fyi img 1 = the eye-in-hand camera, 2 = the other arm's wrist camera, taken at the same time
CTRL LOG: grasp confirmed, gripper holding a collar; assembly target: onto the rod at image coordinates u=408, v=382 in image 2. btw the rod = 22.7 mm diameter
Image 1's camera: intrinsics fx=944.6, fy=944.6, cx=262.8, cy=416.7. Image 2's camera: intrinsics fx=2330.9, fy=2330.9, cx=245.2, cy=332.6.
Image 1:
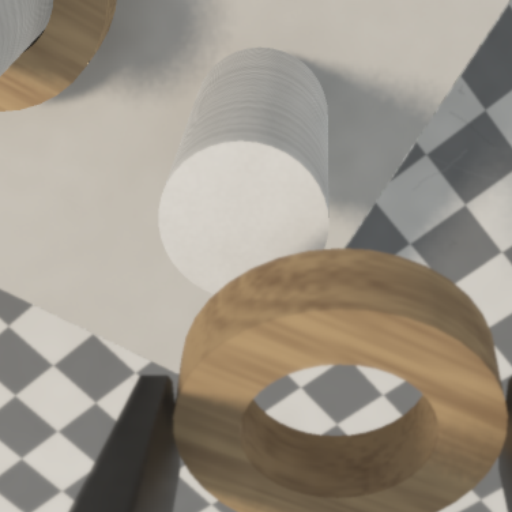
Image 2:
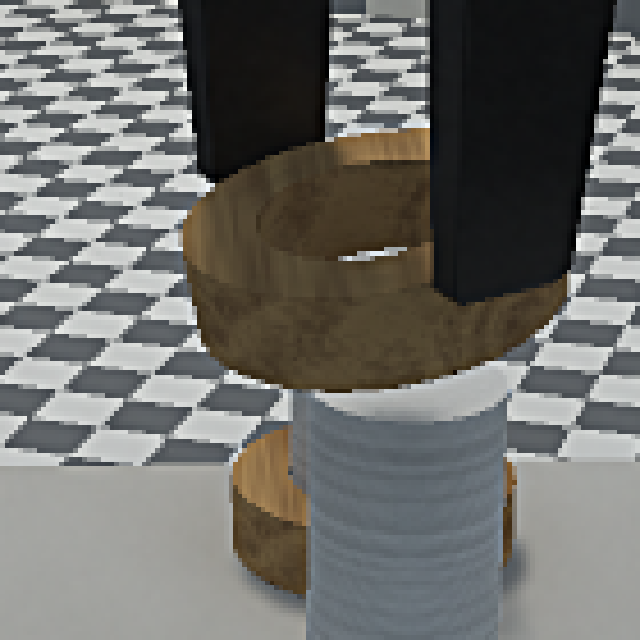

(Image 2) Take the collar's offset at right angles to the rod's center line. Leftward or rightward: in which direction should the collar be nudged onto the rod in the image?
Rightward
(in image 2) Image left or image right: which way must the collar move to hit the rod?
Image right
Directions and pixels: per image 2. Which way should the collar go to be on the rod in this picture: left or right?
right
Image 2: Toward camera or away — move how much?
17.4 mm away from the camera.
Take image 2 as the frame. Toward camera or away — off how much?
17.4 mm toward the camera.
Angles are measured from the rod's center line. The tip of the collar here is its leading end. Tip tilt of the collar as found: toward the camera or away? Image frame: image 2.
As found, the tip is tilted 7° away from the camera.
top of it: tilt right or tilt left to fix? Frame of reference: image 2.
right
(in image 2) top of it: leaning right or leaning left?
left
